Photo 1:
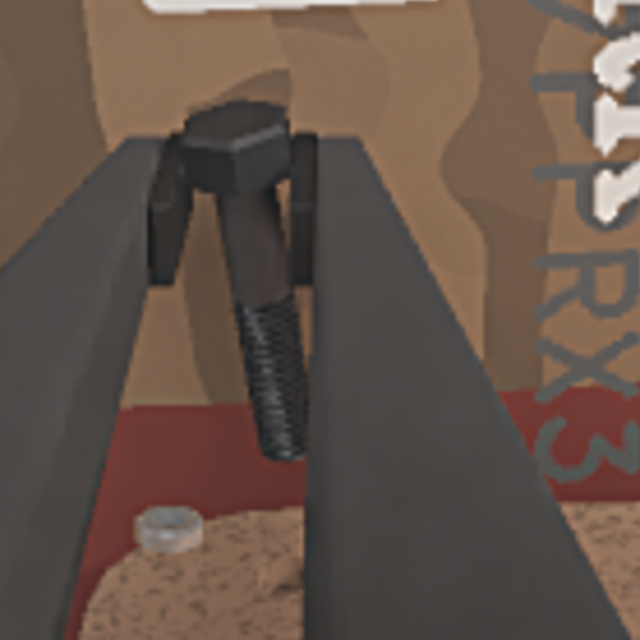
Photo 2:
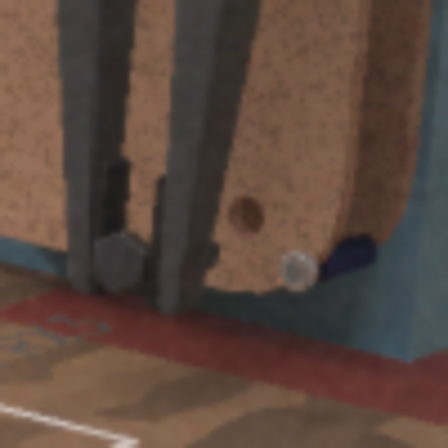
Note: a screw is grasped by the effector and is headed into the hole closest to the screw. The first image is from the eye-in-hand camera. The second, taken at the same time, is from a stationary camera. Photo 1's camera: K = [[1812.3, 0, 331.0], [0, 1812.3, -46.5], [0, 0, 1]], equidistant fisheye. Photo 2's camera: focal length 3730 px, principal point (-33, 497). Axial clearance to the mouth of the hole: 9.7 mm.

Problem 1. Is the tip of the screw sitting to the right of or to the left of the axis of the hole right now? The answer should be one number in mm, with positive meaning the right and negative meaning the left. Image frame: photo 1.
0.4

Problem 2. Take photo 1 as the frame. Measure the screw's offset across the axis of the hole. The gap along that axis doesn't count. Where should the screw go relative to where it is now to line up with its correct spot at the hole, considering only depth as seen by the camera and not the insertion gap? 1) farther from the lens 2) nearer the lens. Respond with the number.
2

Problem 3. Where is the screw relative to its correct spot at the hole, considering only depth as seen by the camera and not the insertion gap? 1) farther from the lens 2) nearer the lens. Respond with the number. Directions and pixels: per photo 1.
1

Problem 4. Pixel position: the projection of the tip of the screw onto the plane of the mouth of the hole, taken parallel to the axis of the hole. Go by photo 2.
(242, 242)

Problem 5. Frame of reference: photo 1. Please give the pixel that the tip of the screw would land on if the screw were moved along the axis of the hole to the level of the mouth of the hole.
(290, 549)

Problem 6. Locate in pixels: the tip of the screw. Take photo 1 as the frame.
(289, 446)

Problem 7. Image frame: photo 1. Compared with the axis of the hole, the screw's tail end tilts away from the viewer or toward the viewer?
Toward

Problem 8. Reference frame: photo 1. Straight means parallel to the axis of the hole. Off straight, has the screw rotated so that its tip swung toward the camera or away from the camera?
Away from the camera

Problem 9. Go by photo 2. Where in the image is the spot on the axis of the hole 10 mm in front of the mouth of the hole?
(208, 227)

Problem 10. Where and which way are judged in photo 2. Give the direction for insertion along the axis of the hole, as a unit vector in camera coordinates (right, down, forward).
[0.60, -0.22, 0.77]

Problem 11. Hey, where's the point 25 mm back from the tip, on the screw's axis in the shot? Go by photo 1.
(242, 172)

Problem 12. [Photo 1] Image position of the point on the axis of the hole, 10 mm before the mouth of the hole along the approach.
(284, 464)

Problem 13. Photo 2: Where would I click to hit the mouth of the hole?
(246, 216)

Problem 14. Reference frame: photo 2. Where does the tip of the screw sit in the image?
(205, 253)

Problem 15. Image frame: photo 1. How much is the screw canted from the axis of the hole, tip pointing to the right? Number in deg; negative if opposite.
7.7

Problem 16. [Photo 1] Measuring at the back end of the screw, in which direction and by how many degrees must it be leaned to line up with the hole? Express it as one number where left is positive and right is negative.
-7.7°

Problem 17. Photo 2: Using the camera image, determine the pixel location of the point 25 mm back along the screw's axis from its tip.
(129, 262)

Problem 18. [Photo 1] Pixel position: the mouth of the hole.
(285, 573)

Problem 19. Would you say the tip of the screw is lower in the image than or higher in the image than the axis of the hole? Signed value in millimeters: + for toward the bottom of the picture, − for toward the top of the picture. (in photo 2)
3.4

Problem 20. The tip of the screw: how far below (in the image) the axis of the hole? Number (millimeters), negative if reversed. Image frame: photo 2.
3.4
